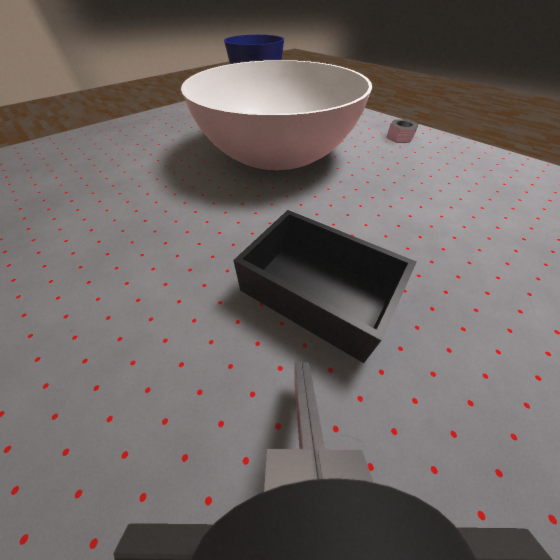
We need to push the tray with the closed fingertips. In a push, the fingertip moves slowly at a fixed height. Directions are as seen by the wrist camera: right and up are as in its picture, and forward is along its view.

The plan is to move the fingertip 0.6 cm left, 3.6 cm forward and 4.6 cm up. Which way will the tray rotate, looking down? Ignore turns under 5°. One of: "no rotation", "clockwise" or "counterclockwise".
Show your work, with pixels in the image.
The push goes from (301, 372) to (288, 283).
In the image, it goes mostly up.
The center of mass is at (320, 280).
The push's line passes left of the center of mass.
Pushing up, left of the center of mass, turns it clockwise.
Answer: clockwise

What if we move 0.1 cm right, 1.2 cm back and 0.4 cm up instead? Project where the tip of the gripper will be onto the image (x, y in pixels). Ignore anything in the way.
(305, 374)

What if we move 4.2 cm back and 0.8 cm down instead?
(312, 441)

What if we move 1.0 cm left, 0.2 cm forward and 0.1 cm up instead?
(282, 370)

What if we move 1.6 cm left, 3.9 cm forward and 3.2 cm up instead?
(273, 304)

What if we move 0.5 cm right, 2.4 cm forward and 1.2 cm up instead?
(306, 337)

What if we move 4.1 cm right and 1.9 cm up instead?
(381, 336)
